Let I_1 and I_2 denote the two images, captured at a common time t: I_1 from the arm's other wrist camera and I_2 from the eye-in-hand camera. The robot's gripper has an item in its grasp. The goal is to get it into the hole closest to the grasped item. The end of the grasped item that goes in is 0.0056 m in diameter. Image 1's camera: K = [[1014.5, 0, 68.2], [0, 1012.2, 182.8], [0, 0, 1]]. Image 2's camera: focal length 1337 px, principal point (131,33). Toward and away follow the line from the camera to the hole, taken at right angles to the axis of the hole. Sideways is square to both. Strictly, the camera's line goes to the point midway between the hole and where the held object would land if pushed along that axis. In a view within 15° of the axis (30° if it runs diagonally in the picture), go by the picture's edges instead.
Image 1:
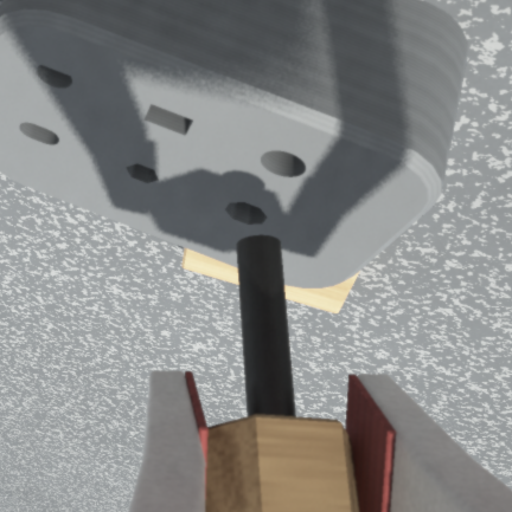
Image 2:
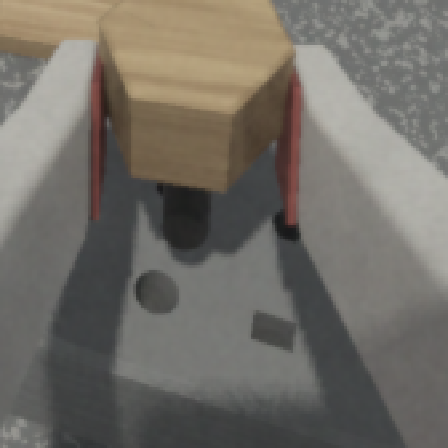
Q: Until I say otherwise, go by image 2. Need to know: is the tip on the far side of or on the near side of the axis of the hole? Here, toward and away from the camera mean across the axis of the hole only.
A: Far side
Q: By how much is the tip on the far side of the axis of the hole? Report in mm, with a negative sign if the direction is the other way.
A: 3.3
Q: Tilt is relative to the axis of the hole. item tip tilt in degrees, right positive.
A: 15.6
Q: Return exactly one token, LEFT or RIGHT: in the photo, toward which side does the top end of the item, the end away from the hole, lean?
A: LEFT
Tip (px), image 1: (258,244)
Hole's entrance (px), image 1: (283,164)
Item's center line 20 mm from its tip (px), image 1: (270,398)
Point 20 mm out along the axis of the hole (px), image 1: (244,300)
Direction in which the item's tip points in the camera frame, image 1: [0.02, -0.88, 0.47]
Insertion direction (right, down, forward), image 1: [0.33, -0.82, 0.46]
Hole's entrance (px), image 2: (156,292)
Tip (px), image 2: (185,229)
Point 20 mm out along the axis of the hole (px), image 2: (213,222)
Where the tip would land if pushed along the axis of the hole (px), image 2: (158,264)
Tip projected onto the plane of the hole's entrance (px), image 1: (277,178)
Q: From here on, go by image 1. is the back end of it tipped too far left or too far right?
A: right
